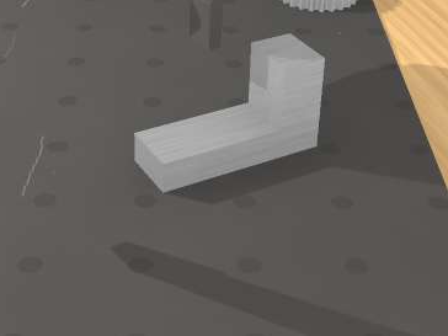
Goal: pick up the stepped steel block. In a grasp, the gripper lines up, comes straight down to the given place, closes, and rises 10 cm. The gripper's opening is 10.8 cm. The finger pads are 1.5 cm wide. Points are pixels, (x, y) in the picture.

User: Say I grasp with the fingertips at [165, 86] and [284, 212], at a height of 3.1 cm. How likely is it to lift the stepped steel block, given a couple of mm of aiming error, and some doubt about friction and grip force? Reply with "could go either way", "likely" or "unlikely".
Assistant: unlikely
